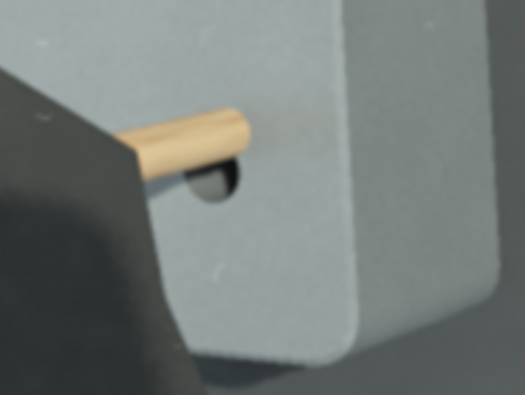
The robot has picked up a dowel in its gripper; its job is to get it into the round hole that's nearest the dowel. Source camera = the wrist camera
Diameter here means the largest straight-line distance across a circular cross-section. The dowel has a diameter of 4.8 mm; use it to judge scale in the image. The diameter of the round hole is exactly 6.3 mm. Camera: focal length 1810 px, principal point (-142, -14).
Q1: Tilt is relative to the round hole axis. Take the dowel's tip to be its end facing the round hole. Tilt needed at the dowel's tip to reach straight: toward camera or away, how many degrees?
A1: Toward, 2°
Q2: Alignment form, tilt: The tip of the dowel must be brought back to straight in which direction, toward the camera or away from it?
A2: The tip must be brought back 2° toward the camera.
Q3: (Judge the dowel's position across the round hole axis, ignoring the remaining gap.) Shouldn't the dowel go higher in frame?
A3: No
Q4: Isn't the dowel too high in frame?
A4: Yes
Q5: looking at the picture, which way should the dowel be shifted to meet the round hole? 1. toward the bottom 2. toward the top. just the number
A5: 1
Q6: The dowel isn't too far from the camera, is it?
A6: No, it isn't.
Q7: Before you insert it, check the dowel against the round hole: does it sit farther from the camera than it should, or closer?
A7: Closer
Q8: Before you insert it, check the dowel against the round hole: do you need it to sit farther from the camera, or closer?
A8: Farther
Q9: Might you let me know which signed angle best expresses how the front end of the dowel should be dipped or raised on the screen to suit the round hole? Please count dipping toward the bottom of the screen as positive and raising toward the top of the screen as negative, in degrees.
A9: +2°
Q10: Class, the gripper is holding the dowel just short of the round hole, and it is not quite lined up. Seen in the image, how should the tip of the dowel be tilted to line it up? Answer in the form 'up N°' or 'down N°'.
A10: down 2°
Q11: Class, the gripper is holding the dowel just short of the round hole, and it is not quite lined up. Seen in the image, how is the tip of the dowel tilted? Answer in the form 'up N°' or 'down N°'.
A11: up 2°
